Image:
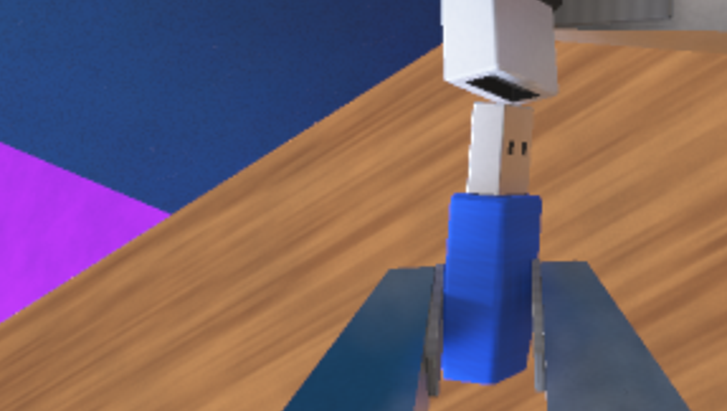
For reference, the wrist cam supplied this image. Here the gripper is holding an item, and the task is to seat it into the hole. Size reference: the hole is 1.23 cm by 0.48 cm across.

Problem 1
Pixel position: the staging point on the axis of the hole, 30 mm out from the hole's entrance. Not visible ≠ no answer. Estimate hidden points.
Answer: [516, 315]
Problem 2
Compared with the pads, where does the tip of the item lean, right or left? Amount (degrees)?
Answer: Right, 6°
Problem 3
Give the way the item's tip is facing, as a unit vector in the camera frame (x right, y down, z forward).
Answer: [0.07, -0.99, 0.09]
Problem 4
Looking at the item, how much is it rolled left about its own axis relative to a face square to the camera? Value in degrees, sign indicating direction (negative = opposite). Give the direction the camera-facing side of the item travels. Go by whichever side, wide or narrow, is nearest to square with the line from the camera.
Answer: 20
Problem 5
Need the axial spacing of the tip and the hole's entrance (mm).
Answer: 2.2 mm
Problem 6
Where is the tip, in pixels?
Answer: [504, 104]
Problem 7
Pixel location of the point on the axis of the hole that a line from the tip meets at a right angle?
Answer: [504, 104]
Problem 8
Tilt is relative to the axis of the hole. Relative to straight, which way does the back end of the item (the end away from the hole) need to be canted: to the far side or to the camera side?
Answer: Camera side
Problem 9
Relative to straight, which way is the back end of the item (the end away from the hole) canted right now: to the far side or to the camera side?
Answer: Far side
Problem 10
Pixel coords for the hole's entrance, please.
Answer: [503, 89]
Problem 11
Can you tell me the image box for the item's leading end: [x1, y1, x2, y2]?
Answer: [472, 101, 534, 107]
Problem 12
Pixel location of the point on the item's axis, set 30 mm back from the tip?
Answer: [488, 331]
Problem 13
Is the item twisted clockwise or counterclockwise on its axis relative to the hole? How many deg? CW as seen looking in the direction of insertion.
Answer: Clockwise, 12°
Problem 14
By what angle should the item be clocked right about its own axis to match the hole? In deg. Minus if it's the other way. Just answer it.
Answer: -12
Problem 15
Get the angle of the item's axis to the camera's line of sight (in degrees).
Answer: 88°
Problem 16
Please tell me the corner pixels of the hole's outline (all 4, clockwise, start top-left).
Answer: [463, 82], [493, 74], [541, 95], [512, 102]
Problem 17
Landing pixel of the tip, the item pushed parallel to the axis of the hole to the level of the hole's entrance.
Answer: [503, 89]
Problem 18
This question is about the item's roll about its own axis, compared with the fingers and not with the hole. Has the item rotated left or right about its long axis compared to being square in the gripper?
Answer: Left
